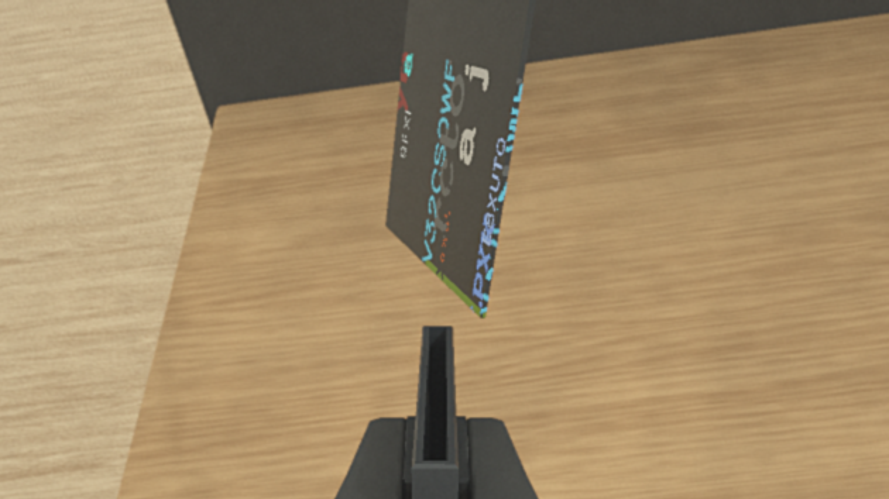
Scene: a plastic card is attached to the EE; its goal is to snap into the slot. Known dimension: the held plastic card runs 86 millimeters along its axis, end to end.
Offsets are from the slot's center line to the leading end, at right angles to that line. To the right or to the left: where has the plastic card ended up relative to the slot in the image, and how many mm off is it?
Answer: To the left, 1.4 mm

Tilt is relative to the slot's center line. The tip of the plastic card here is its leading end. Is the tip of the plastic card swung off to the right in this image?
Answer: No.

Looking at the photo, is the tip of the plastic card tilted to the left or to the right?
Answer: To the left.

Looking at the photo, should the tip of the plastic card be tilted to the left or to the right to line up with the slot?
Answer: To the right.

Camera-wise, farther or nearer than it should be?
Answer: Farther

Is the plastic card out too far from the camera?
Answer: Yes

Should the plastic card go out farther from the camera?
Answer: No

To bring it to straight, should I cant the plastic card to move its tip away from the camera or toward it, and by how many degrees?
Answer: Tip toward the camera, 2°
